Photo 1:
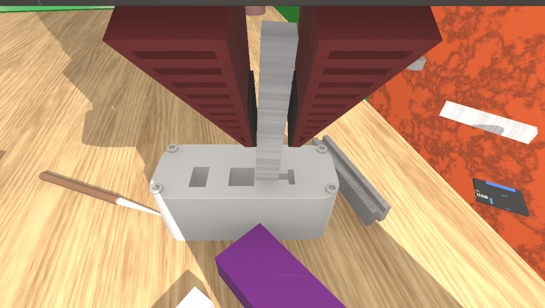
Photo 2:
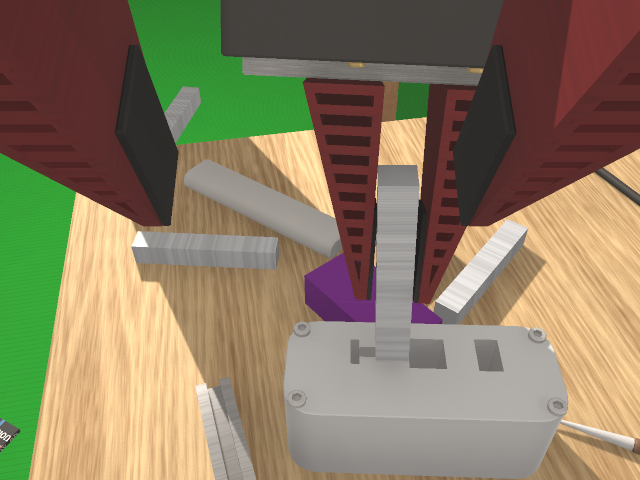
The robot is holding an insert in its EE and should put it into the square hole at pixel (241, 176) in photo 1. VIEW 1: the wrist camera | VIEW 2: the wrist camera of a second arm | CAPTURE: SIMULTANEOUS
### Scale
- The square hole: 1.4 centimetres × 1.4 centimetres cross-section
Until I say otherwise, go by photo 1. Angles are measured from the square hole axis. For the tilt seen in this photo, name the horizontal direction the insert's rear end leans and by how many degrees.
Right, 2°
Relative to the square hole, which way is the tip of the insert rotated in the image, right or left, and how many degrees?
Left, 2 degrees
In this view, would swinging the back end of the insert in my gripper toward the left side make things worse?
No
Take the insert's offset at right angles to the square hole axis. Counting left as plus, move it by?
13.7 mm
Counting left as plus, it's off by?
-13.7 mm
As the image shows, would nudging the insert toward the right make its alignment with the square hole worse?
Yes
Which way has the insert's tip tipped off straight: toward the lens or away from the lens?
Away from the lens, by 5°.
